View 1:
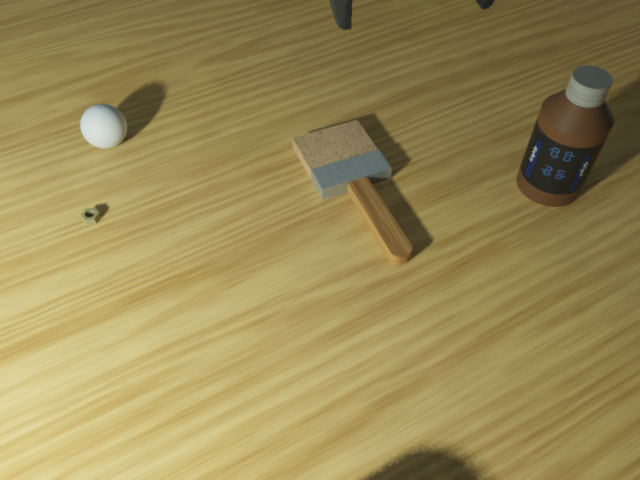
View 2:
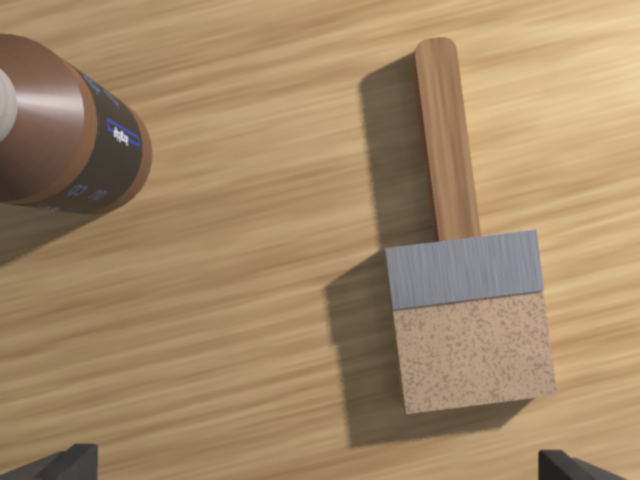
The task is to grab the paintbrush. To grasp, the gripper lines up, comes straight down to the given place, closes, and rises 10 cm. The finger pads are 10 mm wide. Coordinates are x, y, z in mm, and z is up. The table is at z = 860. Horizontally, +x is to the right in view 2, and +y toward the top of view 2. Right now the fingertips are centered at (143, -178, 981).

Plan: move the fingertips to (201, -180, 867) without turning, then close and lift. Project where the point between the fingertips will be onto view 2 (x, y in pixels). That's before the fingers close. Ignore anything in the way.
(450, 378)

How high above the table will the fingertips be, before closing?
7 mm

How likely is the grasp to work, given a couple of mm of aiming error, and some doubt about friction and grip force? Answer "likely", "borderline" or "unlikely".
likely
